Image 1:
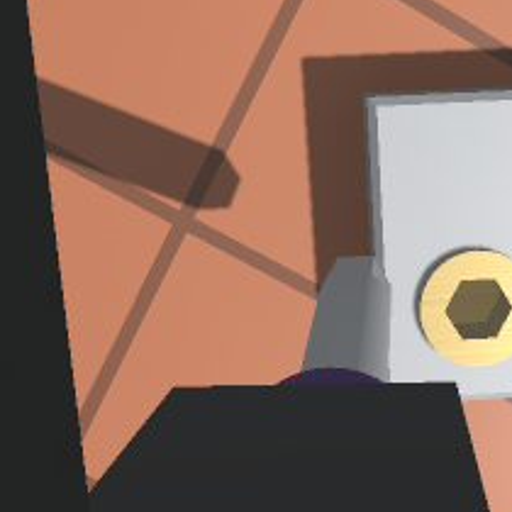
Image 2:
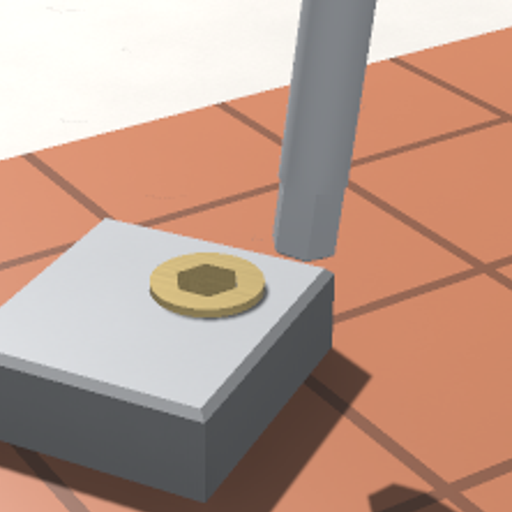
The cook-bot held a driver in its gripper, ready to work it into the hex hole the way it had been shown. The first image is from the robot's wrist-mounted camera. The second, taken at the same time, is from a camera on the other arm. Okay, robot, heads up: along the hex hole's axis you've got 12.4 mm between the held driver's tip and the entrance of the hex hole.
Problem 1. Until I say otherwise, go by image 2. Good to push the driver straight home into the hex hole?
Not yet. Swing the driver's tail end 6° left, pivoting on its tip. Move the driver 13.0 mm left and 13.2 mm away from the camera. Then push it straight in.
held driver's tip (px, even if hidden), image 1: (356, 285)
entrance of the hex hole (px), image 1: (478, 309)
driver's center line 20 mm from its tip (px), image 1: (350, 329)
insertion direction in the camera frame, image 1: [-0.09, -0.33, 0.94]
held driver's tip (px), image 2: (302, 248)
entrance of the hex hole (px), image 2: (207, 280)
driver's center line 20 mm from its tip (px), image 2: (323, 107)
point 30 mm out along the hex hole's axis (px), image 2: (205, 84)
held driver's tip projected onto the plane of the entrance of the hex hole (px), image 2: (300, 329)
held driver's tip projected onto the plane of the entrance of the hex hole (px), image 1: (352, 269)
